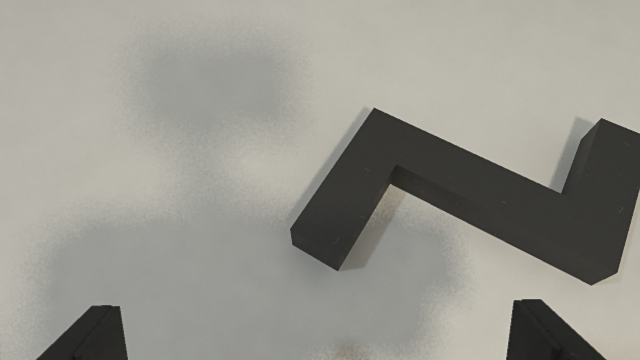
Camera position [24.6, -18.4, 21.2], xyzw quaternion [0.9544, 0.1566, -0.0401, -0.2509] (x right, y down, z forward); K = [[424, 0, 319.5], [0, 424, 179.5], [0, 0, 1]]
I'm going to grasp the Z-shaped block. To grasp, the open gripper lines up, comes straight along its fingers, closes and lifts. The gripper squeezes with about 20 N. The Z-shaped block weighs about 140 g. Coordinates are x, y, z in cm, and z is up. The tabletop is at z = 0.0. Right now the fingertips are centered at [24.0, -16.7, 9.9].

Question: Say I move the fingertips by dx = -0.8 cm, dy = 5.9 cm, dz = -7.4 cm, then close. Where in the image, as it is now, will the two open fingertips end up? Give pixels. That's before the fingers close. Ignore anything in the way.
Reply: [238, 233] and [443, 231]

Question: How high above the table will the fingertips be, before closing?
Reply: 2.6 cm

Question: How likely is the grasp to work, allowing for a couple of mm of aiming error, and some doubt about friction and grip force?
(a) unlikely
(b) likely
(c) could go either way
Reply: a

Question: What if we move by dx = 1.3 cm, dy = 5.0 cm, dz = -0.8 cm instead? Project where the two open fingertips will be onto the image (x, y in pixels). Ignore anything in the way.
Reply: [254, 198] and [556, 195]
